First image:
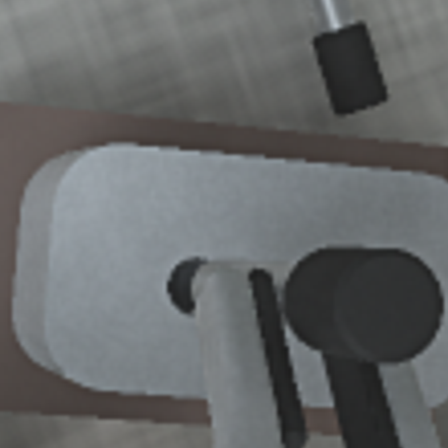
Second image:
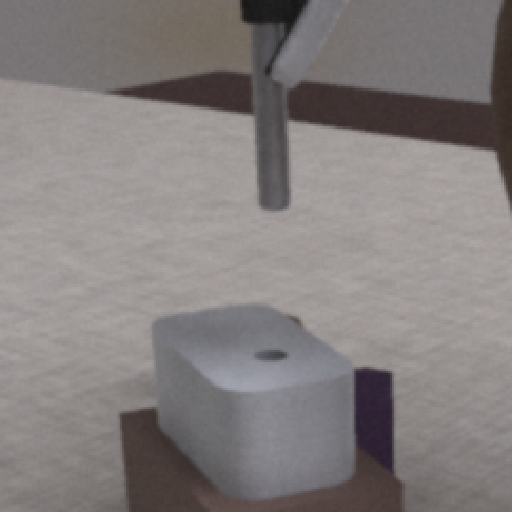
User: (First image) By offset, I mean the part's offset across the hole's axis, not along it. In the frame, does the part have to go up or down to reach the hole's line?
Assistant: It has to go down in the frame.
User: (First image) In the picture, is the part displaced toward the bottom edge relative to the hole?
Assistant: No
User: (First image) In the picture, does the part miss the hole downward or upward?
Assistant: It misses upward in the picture.
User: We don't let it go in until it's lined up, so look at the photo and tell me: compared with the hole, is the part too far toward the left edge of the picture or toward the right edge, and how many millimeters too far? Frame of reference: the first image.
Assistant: Toward the left edge, 5.5 mm
